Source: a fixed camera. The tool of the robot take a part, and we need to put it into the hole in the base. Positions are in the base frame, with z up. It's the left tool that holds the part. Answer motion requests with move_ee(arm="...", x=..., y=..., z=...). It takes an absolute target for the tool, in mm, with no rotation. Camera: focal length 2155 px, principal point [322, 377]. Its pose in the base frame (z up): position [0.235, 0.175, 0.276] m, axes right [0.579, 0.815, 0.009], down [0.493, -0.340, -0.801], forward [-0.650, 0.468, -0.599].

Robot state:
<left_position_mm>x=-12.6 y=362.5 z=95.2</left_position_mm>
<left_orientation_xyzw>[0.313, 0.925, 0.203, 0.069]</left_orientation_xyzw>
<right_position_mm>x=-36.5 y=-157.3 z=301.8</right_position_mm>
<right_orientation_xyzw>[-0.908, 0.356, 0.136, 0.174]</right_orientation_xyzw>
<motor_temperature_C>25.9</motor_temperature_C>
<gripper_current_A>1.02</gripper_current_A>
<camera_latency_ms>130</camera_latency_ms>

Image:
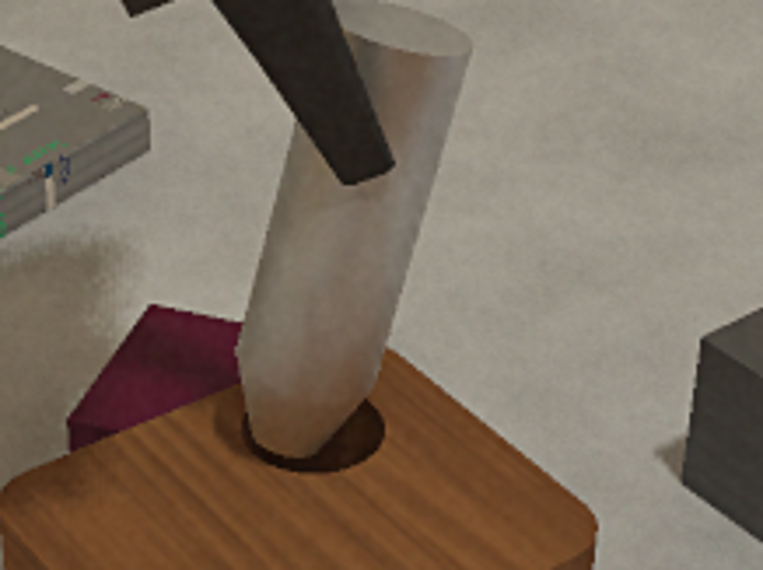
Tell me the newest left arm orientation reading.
[0.313, 0.925, 0.203, 0.069]

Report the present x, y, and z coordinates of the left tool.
x=-12.6 y=362.5 z=95.2

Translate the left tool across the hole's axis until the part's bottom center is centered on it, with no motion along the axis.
move_ee(arm="left", x=-14.5, y=369.8, z=95.2)
